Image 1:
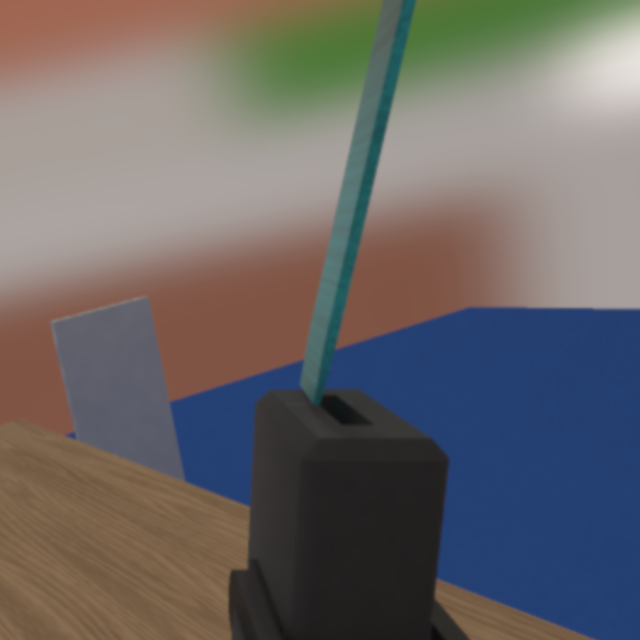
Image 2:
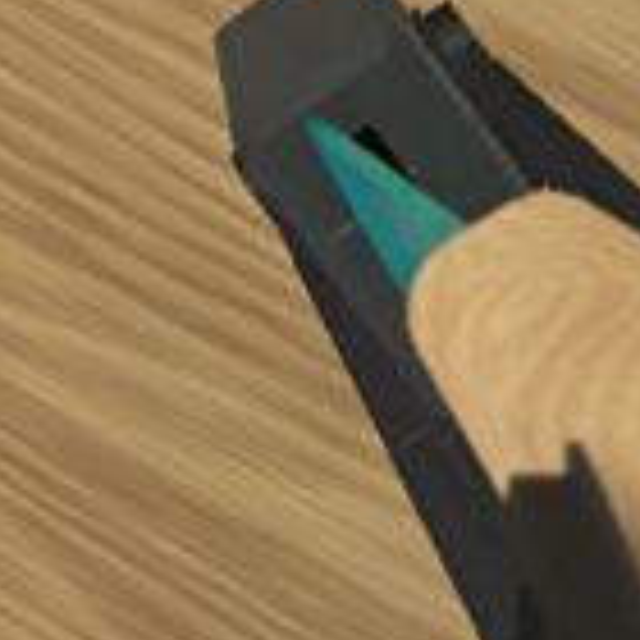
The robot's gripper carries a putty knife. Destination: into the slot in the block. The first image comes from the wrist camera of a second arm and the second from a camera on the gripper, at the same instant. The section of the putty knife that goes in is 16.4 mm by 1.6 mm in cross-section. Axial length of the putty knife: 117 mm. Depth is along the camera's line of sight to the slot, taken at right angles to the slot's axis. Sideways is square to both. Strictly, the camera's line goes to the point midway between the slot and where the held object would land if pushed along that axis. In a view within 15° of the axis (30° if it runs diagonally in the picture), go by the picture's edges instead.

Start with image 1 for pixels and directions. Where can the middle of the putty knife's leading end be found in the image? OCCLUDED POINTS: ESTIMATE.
(308, 394)
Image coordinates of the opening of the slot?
(338, 408)
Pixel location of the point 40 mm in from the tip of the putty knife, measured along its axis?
(375, 100)
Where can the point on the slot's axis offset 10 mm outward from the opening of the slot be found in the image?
(343, 336)
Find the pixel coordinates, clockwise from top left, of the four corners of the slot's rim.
(306, 394), (335, 394), (375, 425), (342, 425)
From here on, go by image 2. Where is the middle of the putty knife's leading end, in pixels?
(352, 198)
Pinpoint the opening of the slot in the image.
(413, 222)
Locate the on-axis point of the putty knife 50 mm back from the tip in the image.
(512, 330)
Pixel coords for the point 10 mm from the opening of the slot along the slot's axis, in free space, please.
(427, 257)
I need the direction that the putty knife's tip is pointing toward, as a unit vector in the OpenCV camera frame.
[-0.14, -0.15, 0.98]
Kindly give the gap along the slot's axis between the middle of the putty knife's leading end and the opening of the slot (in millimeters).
0.9 mm
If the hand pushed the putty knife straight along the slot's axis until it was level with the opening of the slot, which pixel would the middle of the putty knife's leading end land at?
(351, 195)
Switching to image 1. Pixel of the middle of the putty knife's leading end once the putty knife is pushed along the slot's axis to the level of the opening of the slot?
(308, 401)
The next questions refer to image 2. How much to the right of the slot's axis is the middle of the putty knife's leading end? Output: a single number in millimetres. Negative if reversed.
-4.2
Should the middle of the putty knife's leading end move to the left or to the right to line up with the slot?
Right
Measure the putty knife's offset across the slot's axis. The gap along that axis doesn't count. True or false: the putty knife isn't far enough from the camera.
True
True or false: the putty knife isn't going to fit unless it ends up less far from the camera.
False
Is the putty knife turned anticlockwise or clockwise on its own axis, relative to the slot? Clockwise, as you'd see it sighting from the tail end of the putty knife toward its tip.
Clockwise
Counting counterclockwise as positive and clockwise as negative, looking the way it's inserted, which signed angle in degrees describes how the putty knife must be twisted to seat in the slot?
7°
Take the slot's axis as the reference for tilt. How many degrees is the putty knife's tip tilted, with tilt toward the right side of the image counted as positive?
-9°
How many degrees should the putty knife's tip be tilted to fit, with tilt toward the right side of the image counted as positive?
9°
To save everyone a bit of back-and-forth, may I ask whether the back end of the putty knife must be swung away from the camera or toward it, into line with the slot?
Away
